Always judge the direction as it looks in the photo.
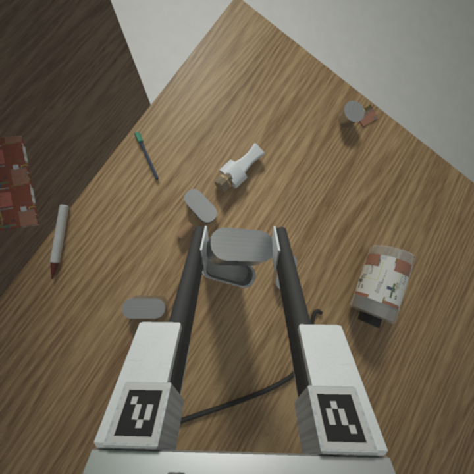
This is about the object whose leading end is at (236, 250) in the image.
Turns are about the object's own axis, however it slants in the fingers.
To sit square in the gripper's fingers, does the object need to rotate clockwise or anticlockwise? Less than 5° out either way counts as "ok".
ok
